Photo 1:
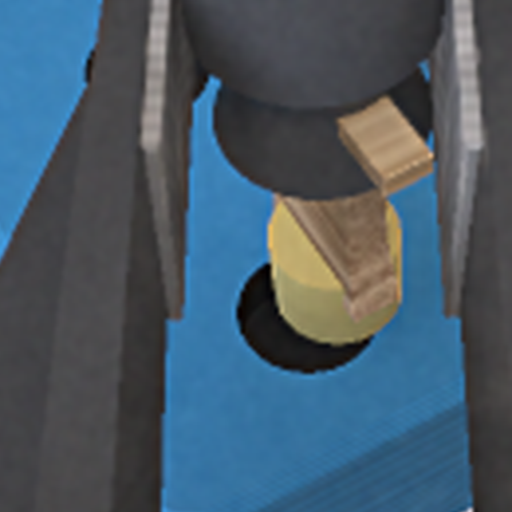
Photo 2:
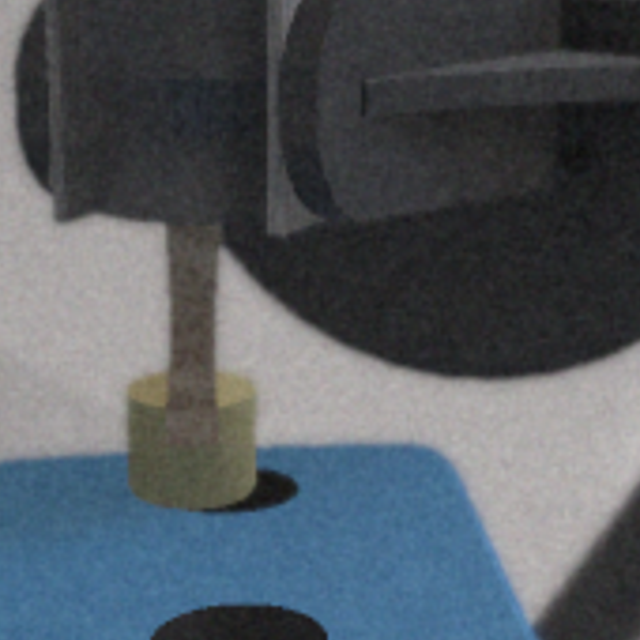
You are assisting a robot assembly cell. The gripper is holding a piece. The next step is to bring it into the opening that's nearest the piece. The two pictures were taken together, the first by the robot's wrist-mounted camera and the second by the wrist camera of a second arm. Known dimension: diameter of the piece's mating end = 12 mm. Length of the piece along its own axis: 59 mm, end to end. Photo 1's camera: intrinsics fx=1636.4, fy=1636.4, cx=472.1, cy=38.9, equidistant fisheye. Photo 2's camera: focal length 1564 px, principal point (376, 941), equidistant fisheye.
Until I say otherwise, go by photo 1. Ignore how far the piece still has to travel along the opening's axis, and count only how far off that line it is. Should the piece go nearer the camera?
Yes
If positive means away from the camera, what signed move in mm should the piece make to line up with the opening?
-2 mm
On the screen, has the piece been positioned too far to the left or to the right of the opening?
It has been positioned too far to the right.
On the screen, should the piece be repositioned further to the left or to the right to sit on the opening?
It should be repositioned further to the left.
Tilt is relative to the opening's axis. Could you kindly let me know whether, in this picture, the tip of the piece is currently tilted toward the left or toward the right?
The tip is tilted toward the right.
